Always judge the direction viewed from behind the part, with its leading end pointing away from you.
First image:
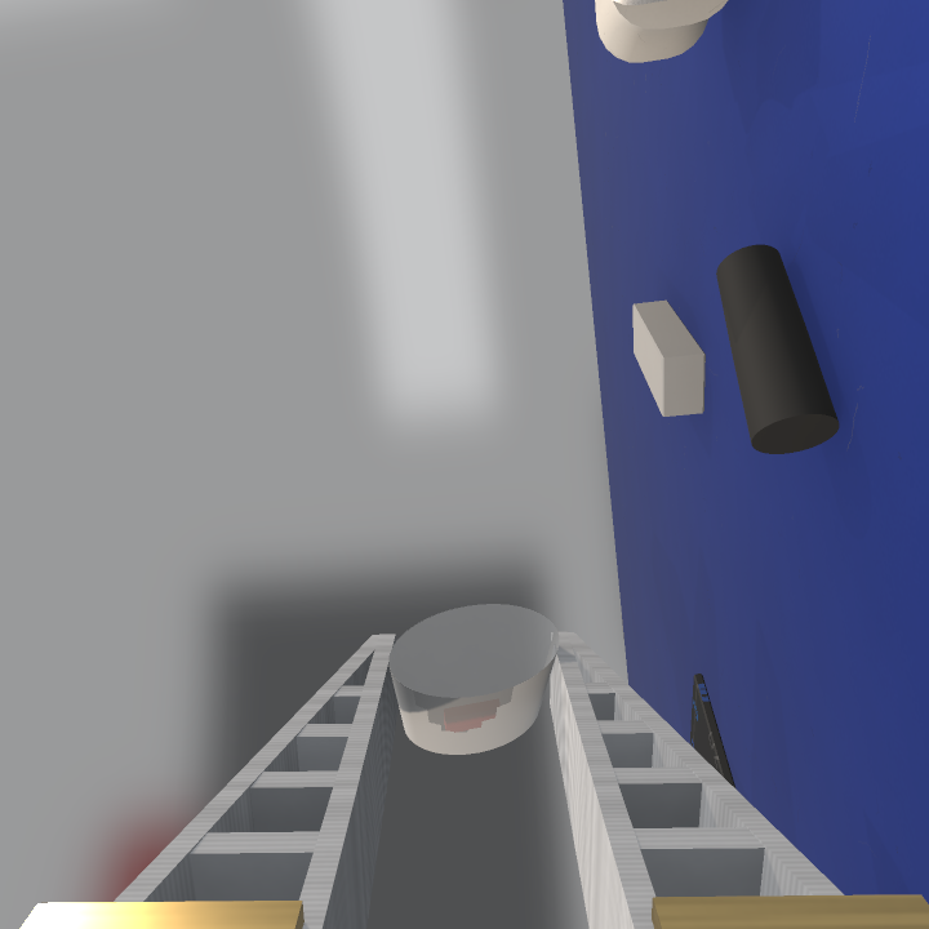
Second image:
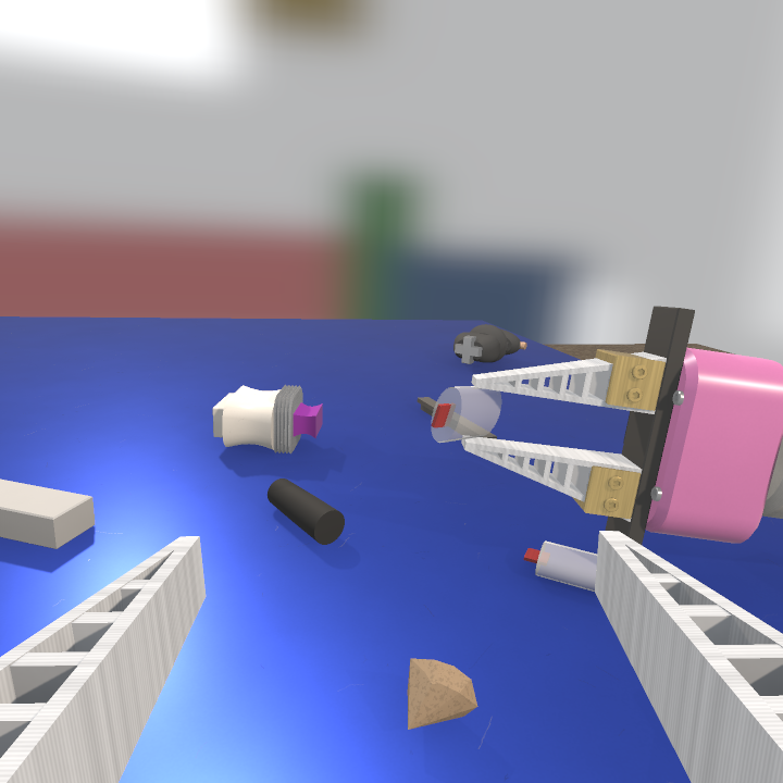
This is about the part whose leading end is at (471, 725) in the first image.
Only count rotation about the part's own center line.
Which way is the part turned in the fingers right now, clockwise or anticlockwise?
Anticlockwise
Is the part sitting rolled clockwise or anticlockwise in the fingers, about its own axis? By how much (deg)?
Anticlockwise, 10°
